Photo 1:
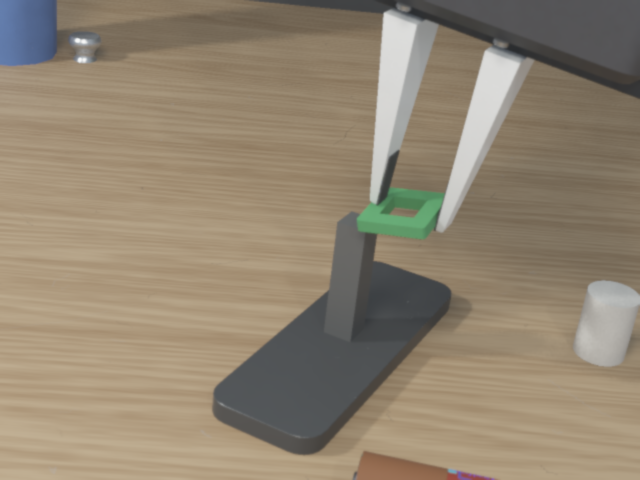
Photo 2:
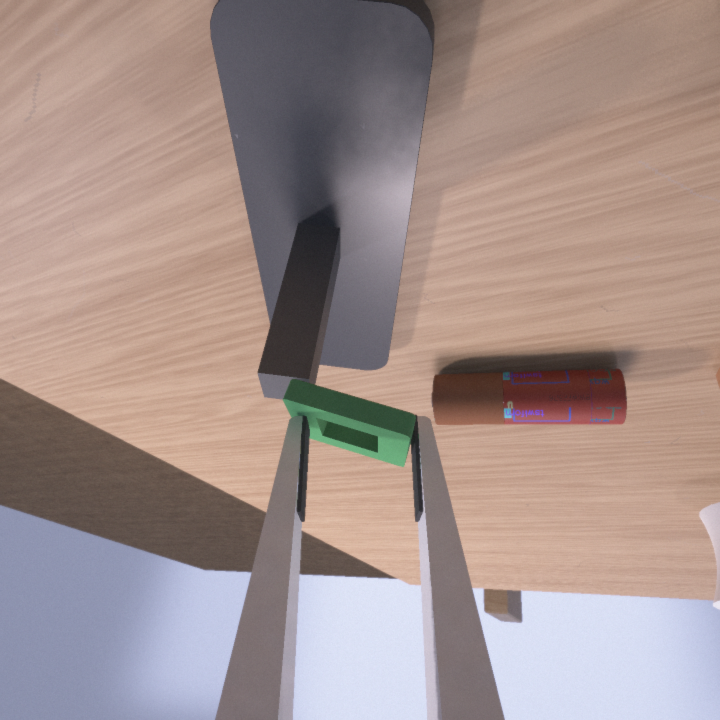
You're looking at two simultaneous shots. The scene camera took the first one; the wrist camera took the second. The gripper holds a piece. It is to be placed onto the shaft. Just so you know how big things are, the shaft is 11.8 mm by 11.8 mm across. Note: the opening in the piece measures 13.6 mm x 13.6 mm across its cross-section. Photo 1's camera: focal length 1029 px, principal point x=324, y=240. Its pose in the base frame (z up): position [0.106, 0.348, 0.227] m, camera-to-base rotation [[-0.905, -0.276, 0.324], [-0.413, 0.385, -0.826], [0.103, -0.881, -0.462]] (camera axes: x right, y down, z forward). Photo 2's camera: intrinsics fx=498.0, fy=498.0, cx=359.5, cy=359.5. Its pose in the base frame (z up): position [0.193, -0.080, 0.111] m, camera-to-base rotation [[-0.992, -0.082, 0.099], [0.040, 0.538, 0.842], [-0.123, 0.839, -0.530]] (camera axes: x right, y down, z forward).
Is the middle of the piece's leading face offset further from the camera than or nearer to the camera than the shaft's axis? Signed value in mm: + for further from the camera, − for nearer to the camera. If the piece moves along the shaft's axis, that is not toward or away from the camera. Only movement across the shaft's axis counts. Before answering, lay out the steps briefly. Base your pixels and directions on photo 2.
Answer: Photo 2: leading end at x=355, y=416, shaft at x=285, y=388
Photo 1: leading end at x=404, y=218, shaft at x=358, y=221
Let g be the gap along the axis, d the offset away from photo 2's camera, and s the offset to the right in photo 2
s ≈ 16.8 mm
In photo 2 it looks 2.7 mm out along the axis: 0.89 g + 0.46 d - 0.04 s = 2.7
In photo 1 it looks 3.3 mm out along the axis: 0.9 g - 0.38 d - 0.22 s = 3.3
Solving: g = 6.0 mm, d = -4.2 mm
=> -4.2
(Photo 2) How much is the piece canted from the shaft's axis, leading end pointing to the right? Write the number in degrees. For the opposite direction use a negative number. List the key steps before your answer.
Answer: Leading end at x=355, y=416
10 mm back along its center line: x=340, y=458
If it were straight, that would be at x=349, y=458
The difference has a component of 7.7 px to the left
At about 4.65 px/mm, that's 7.7 / 4.65 = 1.7 mm
Its rear end leans asin(1.7 / 10) = 10° that way, so its leading end points to the right
=> +10
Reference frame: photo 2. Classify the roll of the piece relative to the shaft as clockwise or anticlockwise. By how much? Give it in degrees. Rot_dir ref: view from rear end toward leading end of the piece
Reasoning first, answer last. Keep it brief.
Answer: Across its leading end, its midline runs from x=299, y=399 to x=412, y=433
Matched to the shaft, that would run from x=299, y=398 to x=412, y=433
So it's rolled about 2° anticlockwise
=> 2° anticlockwise
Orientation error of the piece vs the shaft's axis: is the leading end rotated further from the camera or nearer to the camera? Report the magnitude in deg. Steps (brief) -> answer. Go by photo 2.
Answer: If it were straight, the piece would be seen about 64° from end-on
It's seen about 73° from end-on
Its rear end leans 73 - 64 = 9° further from the camera, so its leading end points nearer to the camera
=> 9° nearer
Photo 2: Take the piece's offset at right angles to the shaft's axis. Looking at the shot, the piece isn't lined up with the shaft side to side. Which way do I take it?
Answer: Left
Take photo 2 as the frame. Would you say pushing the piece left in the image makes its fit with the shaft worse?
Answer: No
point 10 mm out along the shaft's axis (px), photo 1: x=361, y=197
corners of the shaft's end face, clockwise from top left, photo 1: x=337, y=222, x=351, y=211, x=379, y=220, x=365, y=231
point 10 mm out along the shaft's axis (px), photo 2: x=276, y=427
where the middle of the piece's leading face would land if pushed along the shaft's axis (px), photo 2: x=358, y=392
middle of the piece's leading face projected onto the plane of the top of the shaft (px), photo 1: x=402, y=232
